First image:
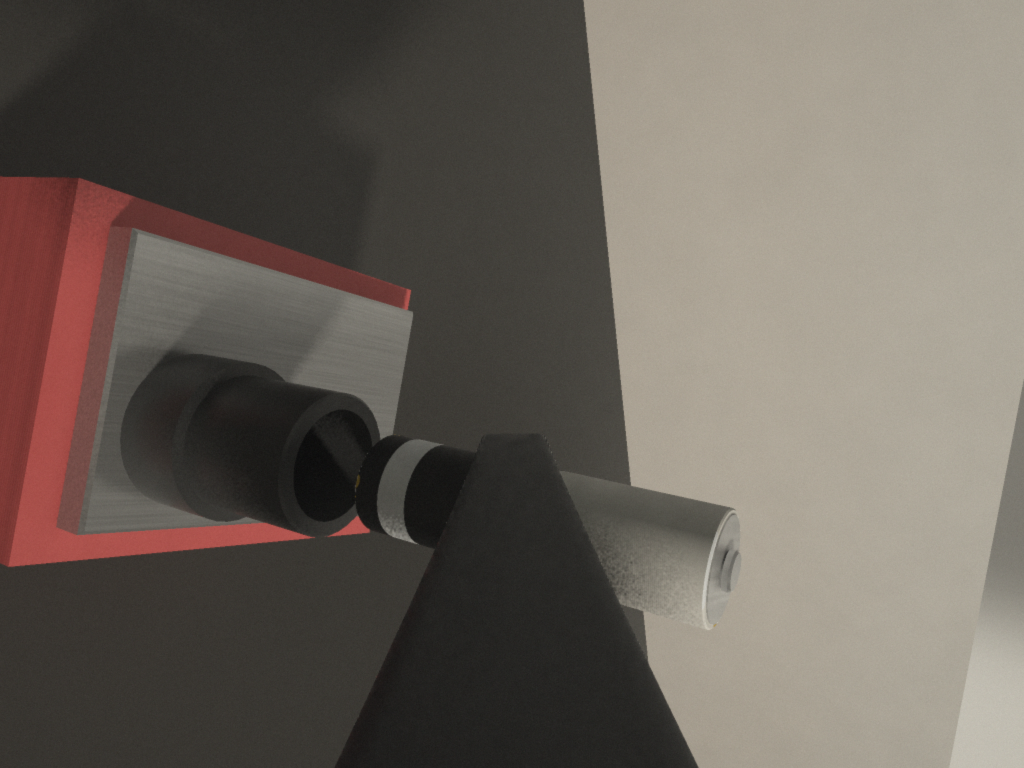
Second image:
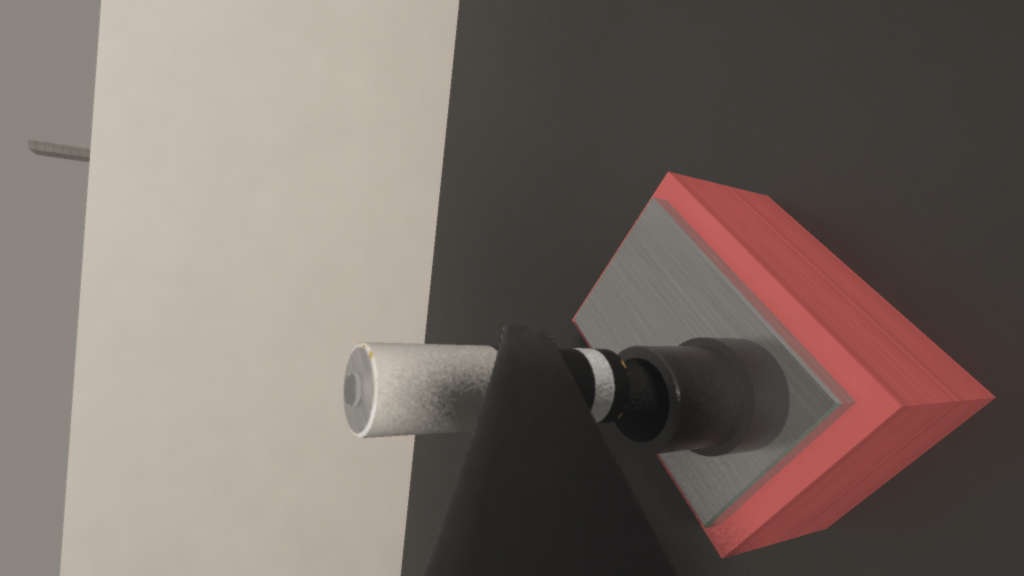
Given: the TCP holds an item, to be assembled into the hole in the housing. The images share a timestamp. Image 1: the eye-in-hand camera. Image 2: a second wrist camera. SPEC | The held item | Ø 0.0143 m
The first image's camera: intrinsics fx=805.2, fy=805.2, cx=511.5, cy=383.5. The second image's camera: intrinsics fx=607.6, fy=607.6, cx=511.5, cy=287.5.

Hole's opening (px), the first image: [335, 465]
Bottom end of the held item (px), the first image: [385, 482]
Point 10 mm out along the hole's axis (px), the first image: [388, 478]
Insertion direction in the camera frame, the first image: [-0.86, -0.14, 0.49]
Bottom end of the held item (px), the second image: [605, 385]
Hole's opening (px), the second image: [637, 399]
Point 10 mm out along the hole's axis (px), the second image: [599, 401]
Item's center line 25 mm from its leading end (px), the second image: [497, 387]
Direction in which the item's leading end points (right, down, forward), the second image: [0.83, 0.08, 0.55]
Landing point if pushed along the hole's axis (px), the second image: [632, 384]
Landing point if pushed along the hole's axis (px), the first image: [347, 472]
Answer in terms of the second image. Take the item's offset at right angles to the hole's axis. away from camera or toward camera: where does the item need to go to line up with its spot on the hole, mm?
toward camera, 1.0 mm
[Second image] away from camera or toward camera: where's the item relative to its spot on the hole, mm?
away from camera, 1.0 mm
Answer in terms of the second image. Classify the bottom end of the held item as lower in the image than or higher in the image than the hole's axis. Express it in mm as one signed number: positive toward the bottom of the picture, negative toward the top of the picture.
-3.0
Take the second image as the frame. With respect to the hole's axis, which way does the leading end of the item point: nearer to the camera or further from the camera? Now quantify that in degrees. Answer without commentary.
0°
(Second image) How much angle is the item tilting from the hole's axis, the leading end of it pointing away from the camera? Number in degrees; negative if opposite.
0
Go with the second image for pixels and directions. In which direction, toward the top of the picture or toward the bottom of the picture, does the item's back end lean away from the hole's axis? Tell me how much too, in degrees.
Up, 1°
